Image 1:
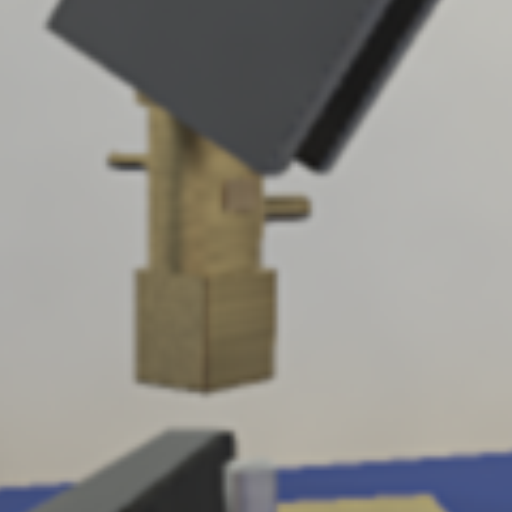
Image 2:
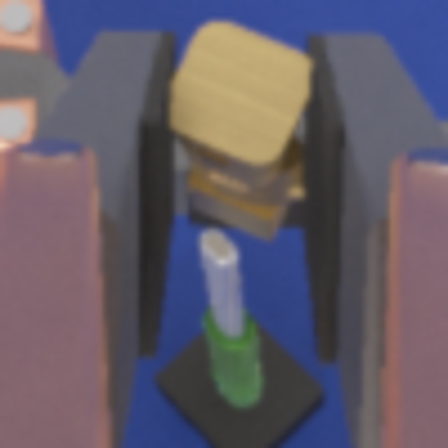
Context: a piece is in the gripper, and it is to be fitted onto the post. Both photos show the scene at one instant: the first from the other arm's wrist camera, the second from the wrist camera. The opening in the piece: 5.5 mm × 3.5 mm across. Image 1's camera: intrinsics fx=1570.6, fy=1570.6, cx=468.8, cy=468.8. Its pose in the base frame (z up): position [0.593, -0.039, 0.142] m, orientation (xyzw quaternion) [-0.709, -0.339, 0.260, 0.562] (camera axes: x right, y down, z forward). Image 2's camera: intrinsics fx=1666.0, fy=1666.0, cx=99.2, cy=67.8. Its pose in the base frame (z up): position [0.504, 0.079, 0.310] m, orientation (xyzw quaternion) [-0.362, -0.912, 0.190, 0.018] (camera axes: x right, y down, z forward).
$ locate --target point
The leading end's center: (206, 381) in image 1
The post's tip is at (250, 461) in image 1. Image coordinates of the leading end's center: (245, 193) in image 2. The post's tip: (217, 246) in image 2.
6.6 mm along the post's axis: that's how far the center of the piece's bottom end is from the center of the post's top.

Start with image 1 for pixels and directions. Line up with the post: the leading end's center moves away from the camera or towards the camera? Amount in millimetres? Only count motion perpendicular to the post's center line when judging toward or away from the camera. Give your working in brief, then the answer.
Image 1: leading end at (206, 381), post at (250, 461)
Image 2: leading end at (245, 193), post at (217, 246)
Let g be the gap along the axis, d the offset away from image 1's camera, and s the offset to the right in image 1
s ≈ -3.9 mm
In image 1 it looks 7.5 mm out along the axis: 0.97 g + 0.23 d = 7.5
In image 2 it looks 4.2 mm across the axis (right is positive): 1.0 d + 0.08 s = 4.2
Solving: g = 6.7 mm, d = 4.5 mm
Final answer: Towards, 4.5 mm

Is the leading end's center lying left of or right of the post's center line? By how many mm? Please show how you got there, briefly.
Leading end at (206, 381), post at (250, 461)
Gap along the axis ≈ 6.6 mm
Pushed straight on, it lands at (207, 451)
Its miss has a component of 42.5 px left
Scale that way ≈ 10.91 px/mm
Offset = 42.5 / 10.91 = 3.9 mm
Final answer: Left, 3.9 mm

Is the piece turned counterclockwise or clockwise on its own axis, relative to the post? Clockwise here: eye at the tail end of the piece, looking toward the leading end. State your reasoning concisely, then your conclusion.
Across its leading end, its midline runs from (169, 375) to (243, 387)
Matched to the post, that would run from (182, 374) to (230, 389)
So it's rolled about 21° counterclockwise
Final answer: Counterclockwise

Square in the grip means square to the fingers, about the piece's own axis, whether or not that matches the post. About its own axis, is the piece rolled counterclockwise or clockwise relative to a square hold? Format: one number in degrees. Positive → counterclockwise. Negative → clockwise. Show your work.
Across its leading end, its midline runs from (169, 375) to (243, 387)
Square in the fingers, that would run from (160, 378) to (252, 384)
So it's rolled about 24° clockwise
Final answer: -24

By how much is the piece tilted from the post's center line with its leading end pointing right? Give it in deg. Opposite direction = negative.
-2

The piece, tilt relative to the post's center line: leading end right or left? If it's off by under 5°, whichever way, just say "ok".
ok
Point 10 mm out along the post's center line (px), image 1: (248, 352)
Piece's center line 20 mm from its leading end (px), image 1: (207, 162)
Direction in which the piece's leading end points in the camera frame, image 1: [-0.04, 0.97, 0.23]
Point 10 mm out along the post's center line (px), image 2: (214, 224)
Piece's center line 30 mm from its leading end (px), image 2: (240, 118)
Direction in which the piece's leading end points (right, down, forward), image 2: [0.10, 0.33, 0.94]
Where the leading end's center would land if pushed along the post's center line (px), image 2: (246, 208)

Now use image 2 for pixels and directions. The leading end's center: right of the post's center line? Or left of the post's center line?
Right
